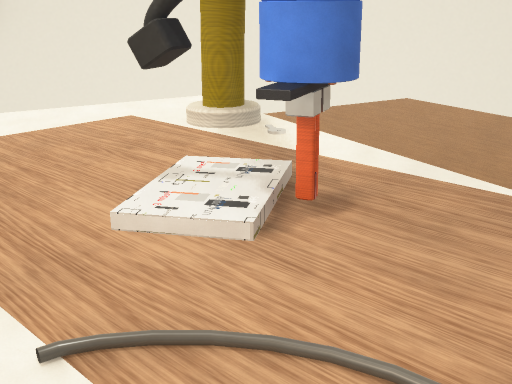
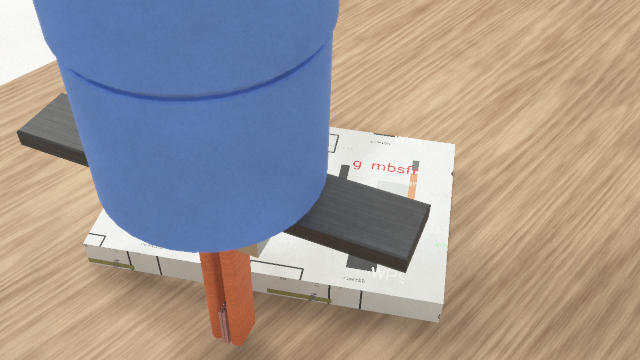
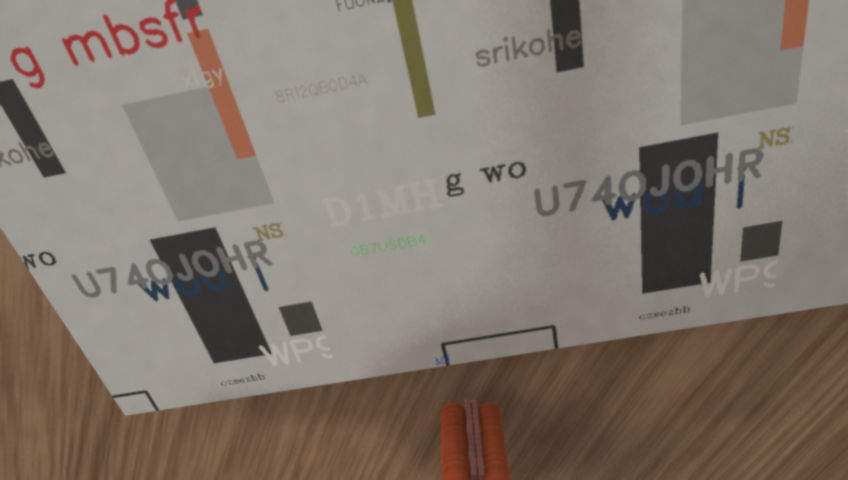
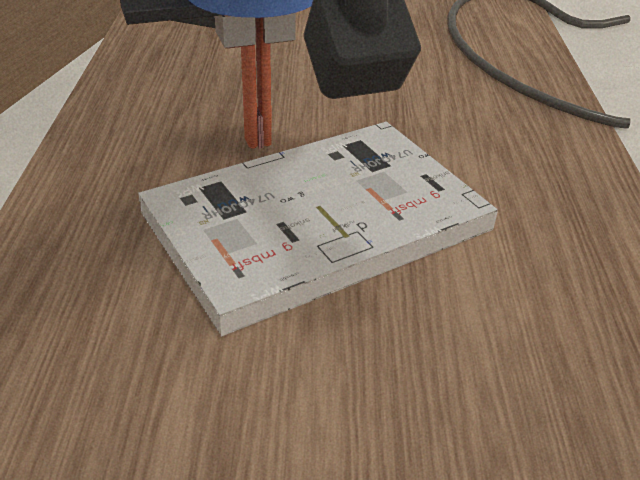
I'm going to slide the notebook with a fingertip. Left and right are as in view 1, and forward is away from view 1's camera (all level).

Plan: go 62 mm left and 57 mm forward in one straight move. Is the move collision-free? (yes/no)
no
